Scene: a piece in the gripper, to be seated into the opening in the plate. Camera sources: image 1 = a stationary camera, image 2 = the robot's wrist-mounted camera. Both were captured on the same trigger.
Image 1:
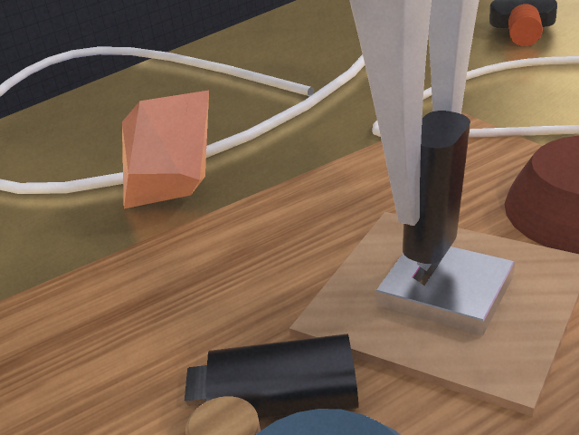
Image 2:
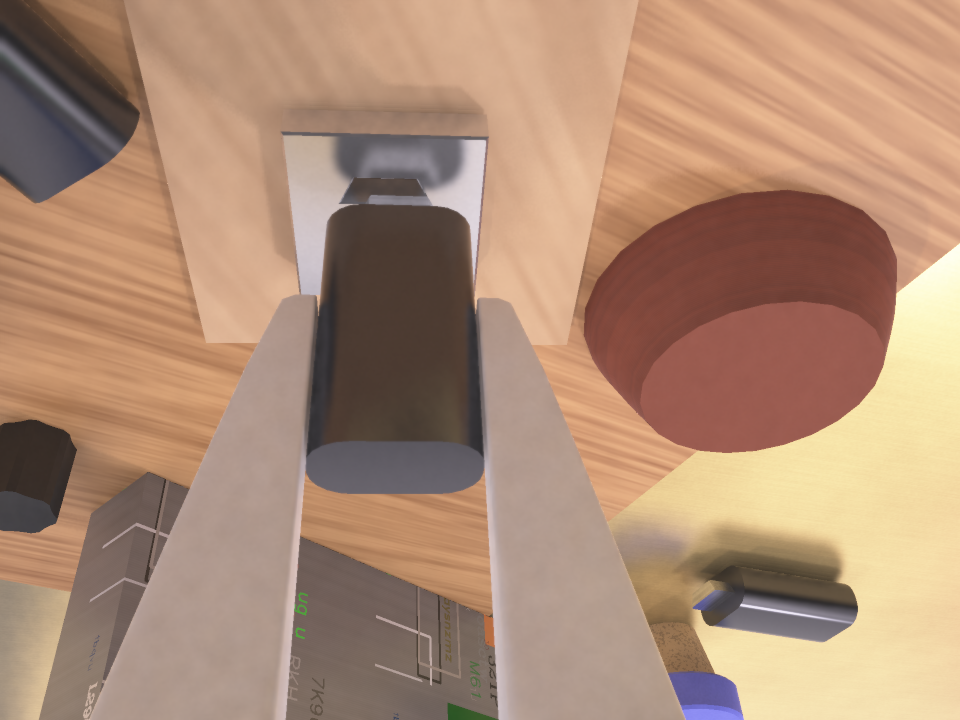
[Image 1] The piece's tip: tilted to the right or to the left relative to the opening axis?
Left
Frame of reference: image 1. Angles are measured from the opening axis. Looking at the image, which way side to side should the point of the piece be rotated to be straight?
Right
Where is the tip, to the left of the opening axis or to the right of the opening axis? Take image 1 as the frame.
Right
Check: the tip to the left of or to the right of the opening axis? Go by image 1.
Right
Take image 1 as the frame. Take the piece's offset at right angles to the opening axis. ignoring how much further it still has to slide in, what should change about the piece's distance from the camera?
make it closer
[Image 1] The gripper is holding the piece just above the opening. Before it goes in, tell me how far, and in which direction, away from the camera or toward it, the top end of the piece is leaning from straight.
1.7 degrees, toward the camera
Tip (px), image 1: (428,258)
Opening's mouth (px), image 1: (425,270)
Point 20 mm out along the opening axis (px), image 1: (425,220)
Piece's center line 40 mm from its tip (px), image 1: (437,155)
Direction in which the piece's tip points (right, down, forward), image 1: [0.05, 0.81, 0.58]
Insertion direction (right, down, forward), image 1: [0.11, 0.83, 0.54]
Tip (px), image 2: (399,204)
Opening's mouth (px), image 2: (385,191)
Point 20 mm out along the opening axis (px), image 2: (383,277)
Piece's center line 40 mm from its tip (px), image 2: (396,411)
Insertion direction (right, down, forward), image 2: [-0.05, -0.76, 0.64]
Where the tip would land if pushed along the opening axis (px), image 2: (399,191)
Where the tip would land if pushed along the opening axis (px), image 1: (428,266)
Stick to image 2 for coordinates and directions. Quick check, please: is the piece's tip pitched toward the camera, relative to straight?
Yes
